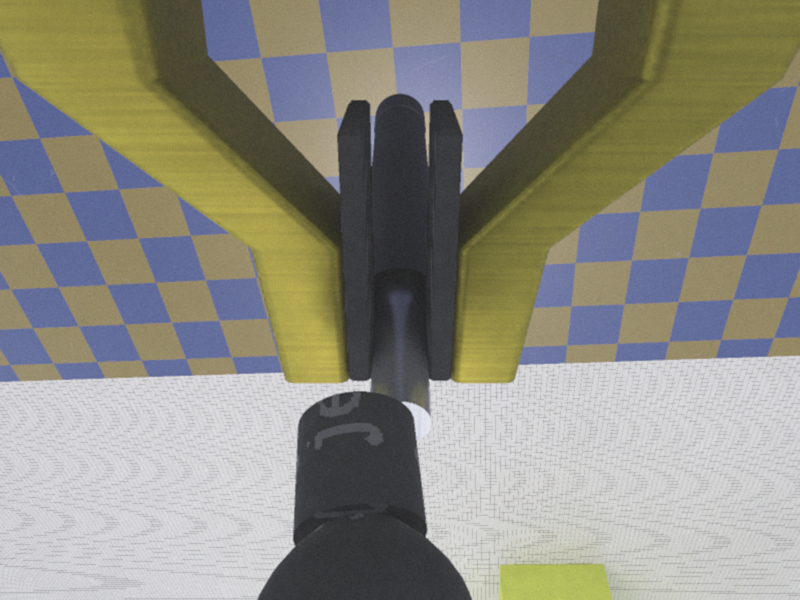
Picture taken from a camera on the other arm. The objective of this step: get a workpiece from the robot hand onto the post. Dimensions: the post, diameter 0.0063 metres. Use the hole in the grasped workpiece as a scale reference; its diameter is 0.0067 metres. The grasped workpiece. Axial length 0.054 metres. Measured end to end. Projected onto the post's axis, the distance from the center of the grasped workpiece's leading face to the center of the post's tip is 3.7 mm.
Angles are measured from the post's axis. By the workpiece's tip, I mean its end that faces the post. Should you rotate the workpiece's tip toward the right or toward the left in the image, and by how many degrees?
Toward the right, 5°
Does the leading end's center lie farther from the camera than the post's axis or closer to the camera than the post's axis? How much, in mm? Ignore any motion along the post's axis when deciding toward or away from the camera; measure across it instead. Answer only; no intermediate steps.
3.9 mm closer
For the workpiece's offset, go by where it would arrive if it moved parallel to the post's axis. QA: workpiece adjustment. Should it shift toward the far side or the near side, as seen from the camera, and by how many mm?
Far side, 3.9 mm
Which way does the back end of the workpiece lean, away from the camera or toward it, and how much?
Away from the camera, 7 degrees.
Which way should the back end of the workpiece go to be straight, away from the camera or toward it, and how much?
Toward the camera, 7 degrees.
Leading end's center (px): x=356, y=424
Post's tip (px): x=399, y=423
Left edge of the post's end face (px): x=368, y=422
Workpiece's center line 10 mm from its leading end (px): x=360, y=530
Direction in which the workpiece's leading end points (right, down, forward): [-0.08, -0.69, 0.71]
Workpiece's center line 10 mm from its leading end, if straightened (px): x=349, y=522
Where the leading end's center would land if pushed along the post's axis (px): x=358, y=395
